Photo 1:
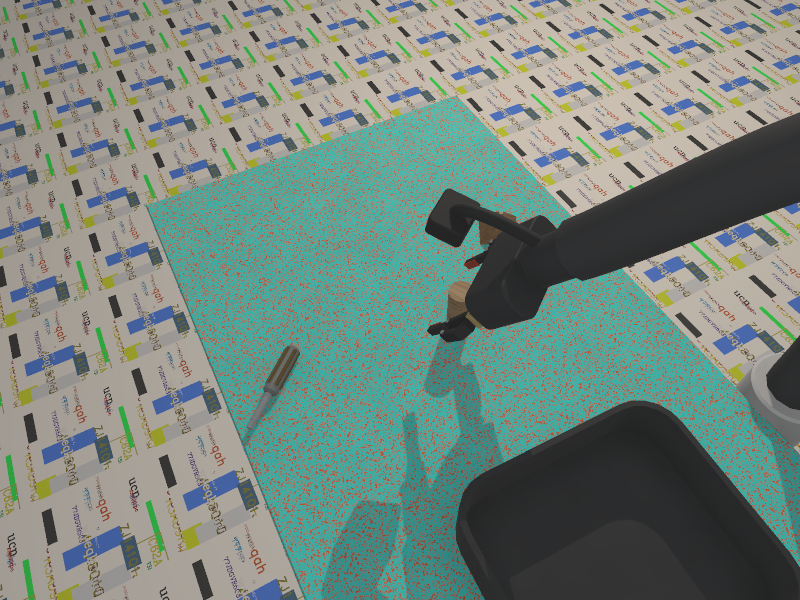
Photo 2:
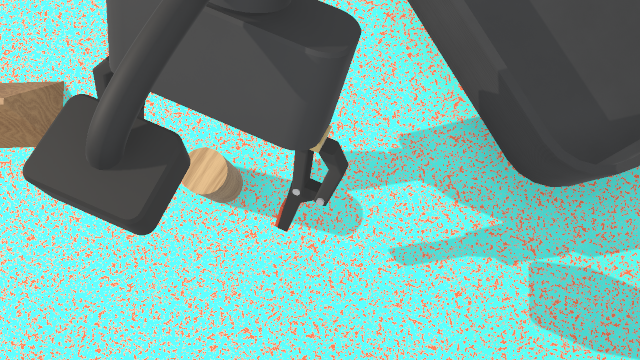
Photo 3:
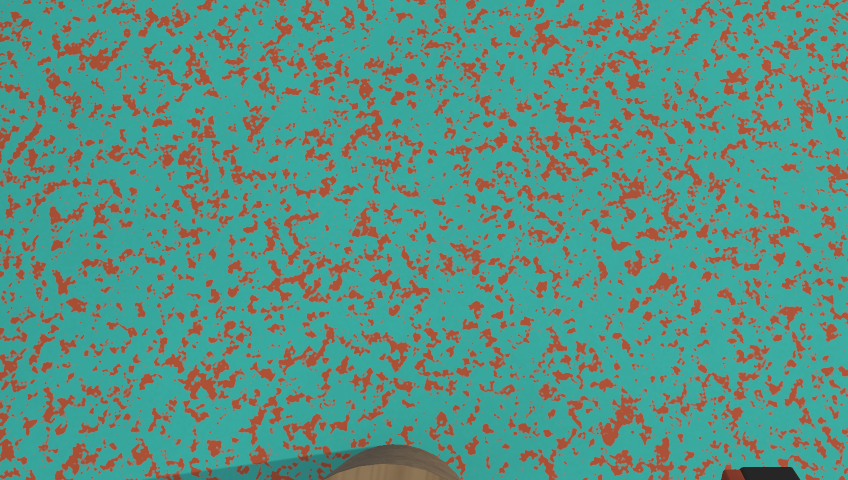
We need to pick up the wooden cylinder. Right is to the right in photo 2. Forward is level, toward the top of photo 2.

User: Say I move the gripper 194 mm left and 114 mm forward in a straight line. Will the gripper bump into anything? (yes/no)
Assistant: yes
